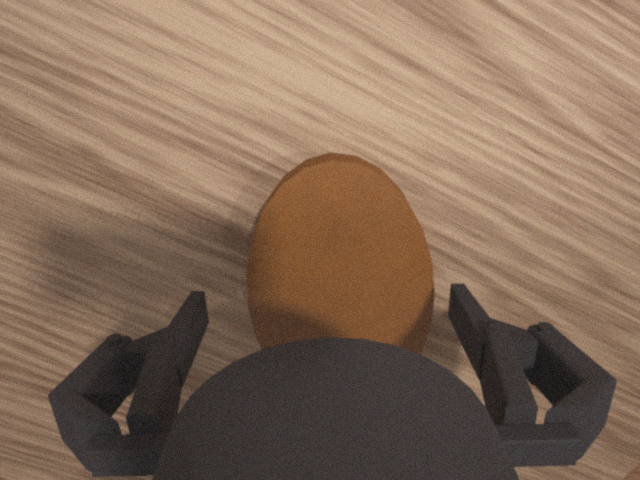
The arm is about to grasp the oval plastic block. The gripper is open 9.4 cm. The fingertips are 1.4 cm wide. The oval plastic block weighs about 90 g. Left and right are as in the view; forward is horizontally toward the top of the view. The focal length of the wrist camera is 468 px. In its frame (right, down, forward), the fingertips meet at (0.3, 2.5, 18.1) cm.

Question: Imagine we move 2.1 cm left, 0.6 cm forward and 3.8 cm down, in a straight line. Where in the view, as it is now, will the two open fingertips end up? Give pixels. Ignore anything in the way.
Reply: (177, 252) and (382, 246)

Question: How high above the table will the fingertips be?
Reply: -1.1 cm

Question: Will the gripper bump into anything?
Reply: Yes

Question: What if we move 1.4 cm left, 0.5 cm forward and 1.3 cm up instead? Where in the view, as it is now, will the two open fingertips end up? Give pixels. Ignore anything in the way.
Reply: (159, 314) and (421, 307)
